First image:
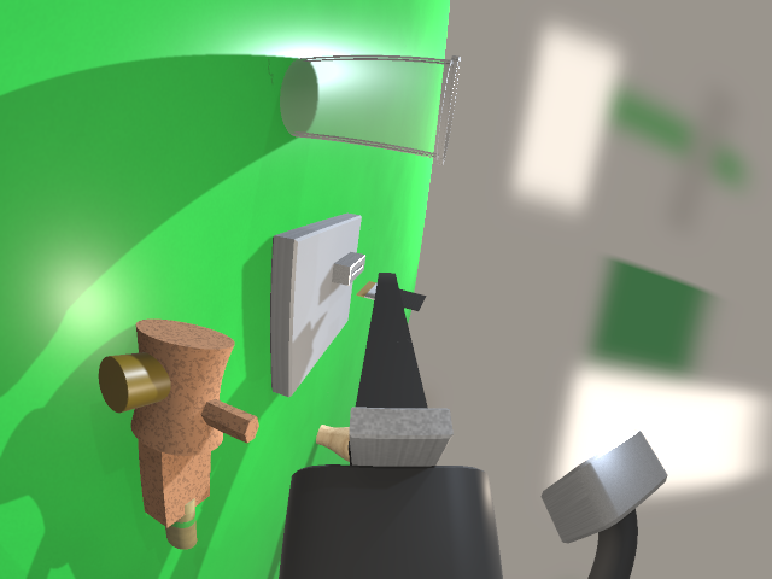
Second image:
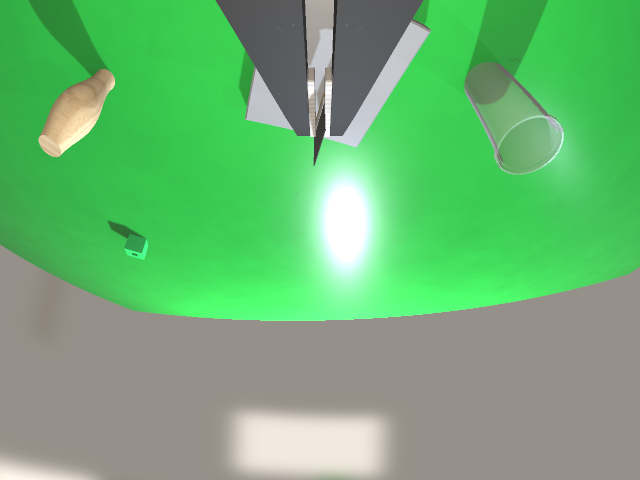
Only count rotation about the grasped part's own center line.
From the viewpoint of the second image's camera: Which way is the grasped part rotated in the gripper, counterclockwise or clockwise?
Clockwise

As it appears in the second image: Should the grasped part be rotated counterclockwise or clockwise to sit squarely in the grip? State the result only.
Counterclockwise

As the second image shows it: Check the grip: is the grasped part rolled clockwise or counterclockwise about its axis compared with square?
Clockwise

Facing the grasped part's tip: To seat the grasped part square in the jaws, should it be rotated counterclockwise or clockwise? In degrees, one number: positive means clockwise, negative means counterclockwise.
+14
